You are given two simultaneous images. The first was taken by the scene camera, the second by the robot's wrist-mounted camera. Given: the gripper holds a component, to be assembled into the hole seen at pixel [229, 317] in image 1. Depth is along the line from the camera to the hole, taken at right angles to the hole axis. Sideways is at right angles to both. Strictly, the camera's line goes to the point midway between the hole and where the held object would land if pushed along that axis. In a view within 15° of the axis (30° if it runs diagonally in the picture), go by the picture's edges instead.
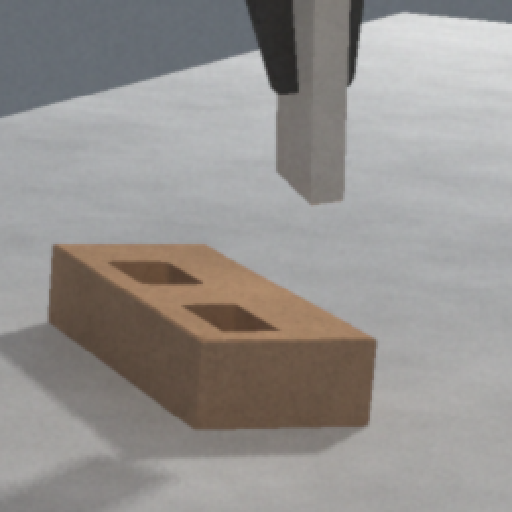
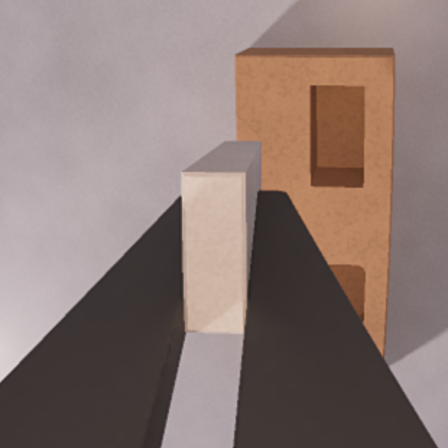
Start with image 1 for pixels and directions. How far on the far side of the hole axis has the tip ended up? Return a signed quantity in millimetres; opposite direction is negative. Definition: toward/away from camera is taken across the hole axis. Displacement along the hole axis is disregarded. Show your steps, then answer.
Image 1: tip at [309, 187], hole at [229, 317]
Image 2: tip at [243, 188], hole at [337, 137]
Let g be the gap along the axis, d the offset away from image 1's camera, and s the offset to the right in image 1
s ≈ 16.2 mm
In image 1 it looks 32.1 mm out along the axis: 0.98 g + 0.21 d = 32.1
In image 2 it looks 16.9 mm out along the axis: 0.25 g + 0.96 d - 0.15 s = 16.9
Solving: g = 30.1 mm, d = 12.3 mm
So: 12.3
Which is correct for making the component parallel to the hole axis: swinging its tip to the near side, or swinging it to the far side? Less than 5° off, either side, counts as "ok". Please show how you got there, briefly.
If it were straight, the component would be seen about 81° from end-on
It's seen about 68° from end-on
Its tail end leans 81 - 68 = 13° to the near side, so its tip points to the far side
So: Near side
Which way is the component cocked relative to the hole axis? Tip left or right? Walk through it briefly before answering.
Tip at [309, 187]
30 mm back along its center line: [311, 66]
If it were straight, that would be at [320, 60]
The difference has a component of 8.3 px left
At about 4.31 px/mm, that's 8.3 / 4.31 = 1.9 mm
Its tail end leans asin(1.9 / 30) = 4° that way, so its tip points right
So: Right
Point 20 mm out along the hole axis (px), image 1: [236, 233]
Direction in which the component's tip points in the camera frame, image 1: [0.01, 0.88, 0.47]
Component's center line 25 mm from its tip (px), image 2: [235, 205]
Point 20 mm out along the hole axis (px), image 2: [332, 157]
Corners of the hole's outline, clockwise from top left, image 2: [309, 85], [365, 85], [363, 187], [310, 186]
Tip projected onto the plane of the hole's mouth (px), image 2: [265, 154]
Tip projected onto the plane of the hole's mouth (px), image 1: [298, 312]
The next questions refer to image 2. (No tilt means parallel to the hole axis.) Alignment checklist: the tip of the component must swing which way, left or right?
right
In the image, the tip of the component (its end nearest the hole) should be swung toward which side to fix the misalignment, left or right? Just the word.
right
